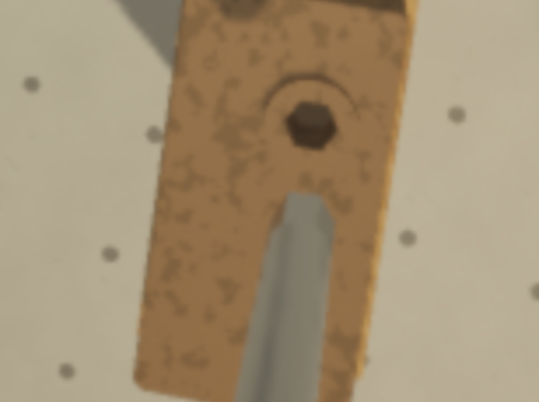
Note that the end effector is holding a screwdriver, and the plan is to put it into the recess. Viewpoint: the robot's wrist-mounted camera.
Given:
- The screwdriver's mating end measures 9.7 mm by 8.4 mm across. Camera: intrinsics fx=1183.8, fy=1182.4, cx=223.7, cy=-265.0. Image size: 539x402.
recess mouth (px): (311, 125)
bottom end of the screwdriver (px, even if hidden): (303, 217)
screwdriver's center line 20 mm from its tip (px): (292, 293)
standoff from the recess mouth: 41 mm
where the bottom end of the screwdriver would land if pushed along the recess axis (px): (315, 116)
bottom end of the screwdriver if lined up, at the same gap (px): (297, 228)
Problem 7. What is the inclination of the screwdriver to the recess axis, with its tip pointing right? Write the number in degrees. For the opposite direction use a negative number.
1
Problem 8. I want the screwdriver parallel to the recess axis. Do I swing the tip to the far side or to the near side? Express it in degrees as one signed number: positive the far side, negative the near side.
4
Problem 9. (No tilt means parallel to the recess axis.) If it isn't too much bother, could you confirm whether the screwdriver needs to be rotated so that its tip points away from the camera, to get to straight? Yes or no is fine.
Yes
